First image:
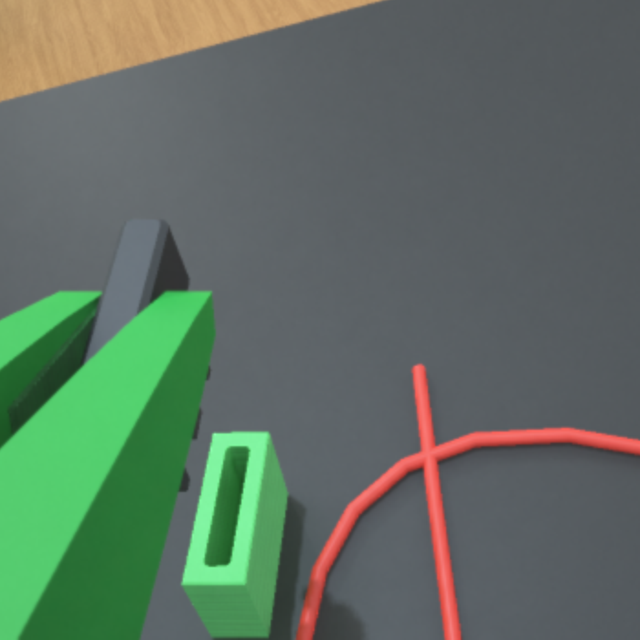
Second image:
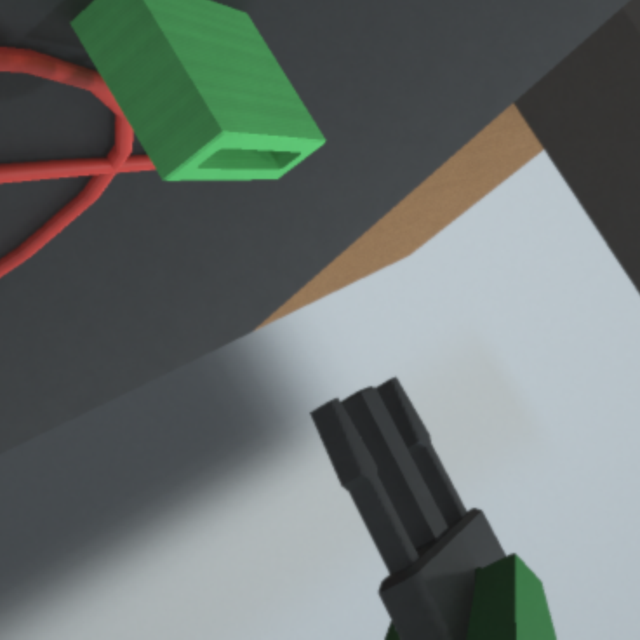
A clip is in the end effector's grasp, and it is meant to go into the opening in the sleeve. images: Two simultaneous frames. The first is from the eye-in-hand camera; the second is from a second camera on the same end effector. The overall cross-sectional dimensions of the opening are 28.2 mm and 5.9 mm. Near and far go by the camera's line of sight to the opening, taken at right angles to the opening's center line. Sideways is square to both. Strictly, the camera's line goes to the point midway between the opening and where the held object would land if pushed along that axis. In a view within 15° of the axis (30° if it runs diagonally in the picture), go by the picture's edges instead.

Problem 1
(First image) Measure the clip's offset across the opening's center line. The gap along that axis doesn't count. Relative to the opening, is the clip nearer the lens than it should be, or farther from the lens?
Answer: Nearer
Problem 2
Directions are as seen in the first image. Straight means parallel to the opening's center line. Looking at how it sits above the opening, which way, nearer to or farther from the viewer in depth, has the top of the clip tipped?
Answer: Toward the viewer
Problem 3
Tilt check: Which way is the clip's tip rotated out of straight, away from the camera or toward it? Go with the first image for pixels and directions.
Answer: The tip is rotated 5.6° away from the camera.
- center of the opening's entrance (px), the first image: [228, 503]
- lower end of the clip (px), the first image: [188, 426]
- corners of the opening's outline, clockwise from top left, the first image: [226, 446], [251, 445], [230, 566], [202, 566]
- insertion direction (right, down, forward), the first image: [0.02, 0.71, 0.70]
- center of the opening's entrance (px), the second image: [253, 159]
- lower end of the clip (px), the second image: [356, 393]
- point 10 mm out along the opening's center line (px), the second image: [282, 207]
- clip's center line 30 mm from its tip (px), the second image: [445, 567]
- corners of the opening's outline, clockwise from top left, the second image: [194, 168], [220, 148], [303, 152], [281, 169]
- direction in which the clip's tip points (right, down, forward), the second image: [-0.48, -0.85, 0.21]
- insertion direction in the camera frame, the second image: [-0.53, -0.84, 0.12]
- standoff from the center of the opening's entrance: 43.9 mm
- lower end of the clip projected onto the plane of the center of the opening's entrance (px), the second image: [221, 167]
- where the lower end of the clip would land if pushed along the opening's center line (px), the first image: [233, 533]
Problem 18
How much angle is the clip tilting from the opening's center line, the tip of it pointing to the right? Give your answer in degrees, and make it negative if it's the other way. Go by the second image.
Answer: 3.7
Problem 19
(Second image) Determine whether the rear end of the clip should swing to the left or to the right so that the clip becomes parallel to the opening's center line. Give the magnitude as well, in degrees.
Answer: right, 3.7°
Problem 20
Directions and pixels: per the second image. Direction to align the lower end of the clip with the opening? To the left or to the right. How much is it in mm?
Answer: right, 5.4 mm
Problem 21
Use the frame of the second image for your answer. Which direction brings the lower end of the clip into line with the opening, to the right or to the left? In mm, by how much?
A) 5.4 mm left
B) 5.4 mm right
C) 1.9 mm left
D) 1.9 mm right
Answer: B
